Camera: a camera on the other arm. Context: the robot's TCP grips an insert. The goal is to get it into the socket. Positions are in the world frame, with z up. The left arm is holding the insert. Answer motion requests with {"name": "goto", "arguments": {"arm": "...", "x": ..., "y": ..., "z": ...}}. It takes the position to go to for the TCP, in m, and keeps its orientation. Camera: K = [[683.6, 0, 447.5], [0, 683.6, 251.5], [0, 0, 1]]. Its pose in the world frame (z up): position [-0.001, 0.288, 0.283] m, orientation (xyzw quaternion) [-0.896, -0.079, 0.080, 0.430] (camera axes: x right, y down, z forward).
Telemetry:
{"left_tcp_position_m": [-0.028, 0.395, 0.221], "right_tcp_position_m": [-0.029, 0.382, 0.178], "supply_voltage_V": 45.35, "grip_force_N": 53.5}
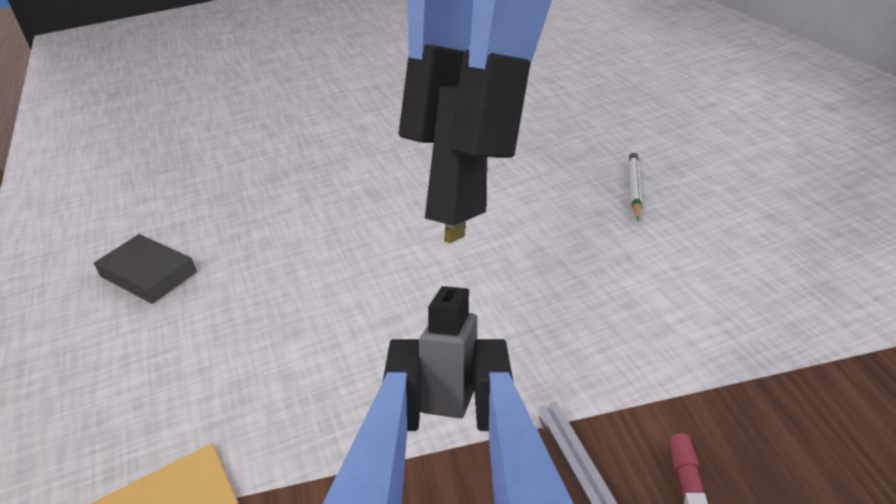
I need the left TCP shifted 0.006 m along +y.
{"name": "goto", "arguments": {"arm": "left", "x": -0.028, "y": 0.401, "z": 0.221}}
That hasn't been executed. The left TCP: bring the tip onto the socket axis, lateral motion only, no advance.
{"name": "goto", "arguments": {"arm": "left", "x": -0.029, "y": 0.393, "z": 0.222}}
